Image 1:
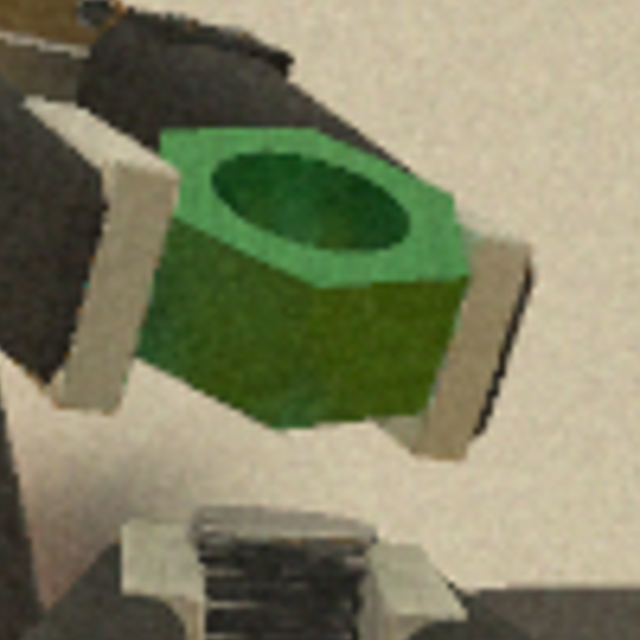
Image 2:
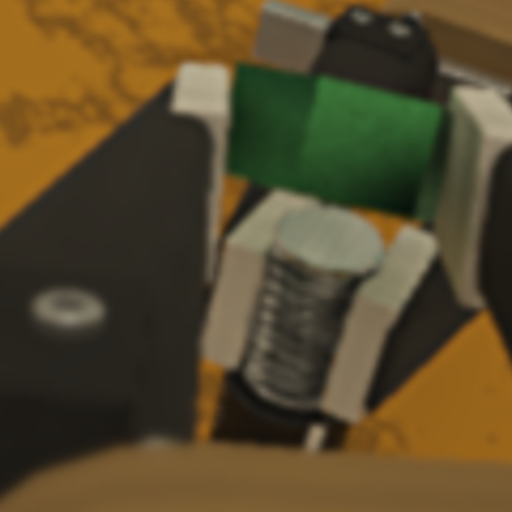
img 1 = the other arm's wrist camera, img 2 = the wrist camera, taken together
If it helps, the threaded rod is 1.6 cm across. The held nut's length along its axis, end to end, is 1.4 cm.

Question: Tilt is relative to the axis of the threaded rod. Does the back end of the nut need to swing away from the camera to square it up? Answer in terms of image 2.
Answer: No
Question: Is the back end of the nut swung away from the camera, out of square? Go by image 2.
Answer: Yes
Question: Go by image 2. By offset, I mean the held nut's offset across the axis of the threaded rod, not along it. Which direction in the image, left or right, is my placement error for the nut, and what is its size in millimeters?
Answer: Left, 2.0 mm
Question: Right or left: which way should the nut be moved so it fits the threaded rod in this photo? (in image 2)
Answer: right
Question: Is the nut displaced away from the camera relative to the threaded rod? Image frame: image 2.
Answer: No
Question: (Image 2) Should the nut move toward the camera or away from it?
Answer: away
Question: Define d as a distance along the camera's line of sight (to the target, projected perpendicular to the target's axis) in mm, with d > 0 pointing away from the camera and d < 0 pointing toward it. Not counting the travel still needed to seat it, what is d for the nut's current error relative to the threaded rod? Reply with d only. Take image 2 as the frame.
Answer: -12.0
